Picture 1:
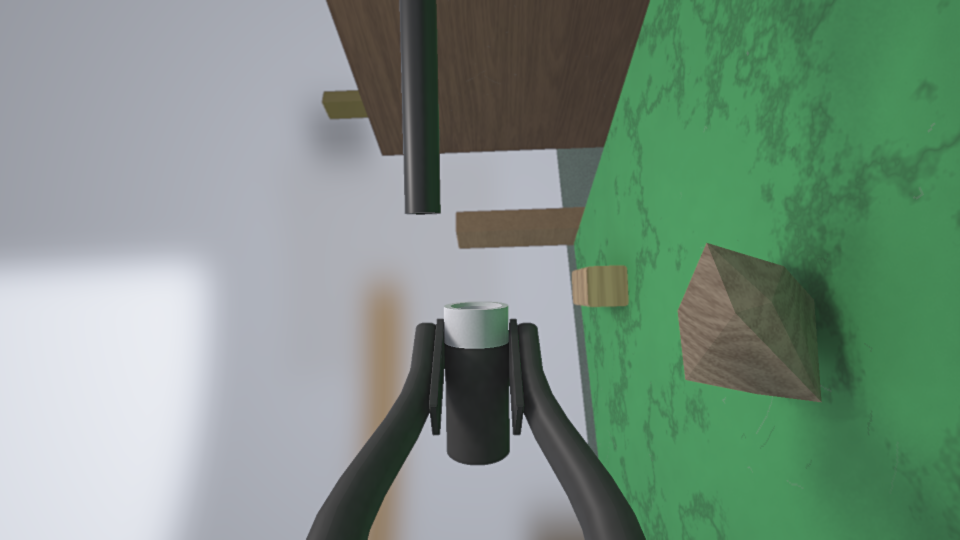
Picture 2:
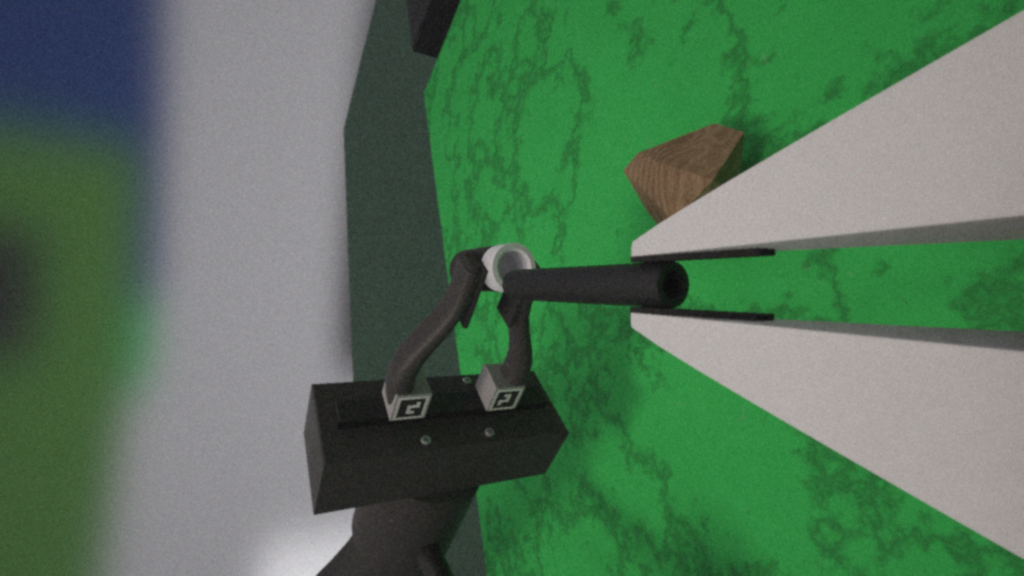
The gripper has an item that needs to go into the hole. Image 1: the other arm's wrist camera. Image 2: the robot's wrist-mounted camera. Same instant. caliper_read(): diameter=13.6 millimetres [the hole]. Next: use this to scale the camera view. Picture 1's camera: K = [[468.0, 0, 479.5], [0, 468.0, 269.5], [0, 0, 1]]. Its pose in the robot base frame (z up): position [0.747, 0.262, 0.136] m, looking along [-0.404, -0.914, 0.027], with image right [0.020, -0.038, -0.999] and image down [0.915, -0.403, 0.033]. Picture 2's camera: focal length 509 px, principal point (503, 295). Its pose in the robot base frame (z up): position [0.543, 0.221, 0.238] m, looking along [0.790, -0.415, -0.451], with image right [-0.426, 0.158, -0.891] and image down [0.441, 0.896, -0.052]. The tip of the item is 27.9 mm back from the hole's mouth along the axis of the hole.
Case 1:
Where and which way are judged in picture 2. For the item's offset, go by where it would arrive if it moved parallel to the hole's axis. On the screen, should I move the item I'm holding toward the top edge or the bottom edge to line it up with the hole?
top
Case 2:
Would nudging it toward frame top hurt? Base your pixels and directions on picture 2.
No
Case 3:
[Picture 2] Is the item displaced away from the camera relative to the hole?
No
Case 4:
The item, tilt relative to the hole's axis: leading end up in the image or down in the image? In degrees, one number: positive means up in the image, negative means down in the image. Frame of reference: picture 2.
0
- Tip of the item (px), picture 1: (422, 213)
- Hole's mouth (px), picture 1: (476, 305)
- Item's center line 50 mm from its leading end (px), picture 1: (418, 35)
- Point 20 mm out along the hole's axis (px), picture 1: (475, 240)
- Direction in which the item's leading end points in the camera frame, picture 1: [0.02, 1.00, 0.06]
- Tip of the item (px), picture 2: (515, 284)
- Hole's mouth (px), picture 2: (514, 267)
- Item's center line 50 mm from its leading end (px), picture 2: (611, 284)
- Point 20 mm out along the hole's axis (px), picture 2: (540, 265)
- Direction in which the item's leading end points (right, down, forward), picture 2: [-0.47, -0.02, 0.88]
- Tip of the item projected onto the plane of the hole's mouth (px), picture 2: (480, 284)
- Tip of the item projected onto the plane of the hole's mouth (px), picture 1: (425, 309)
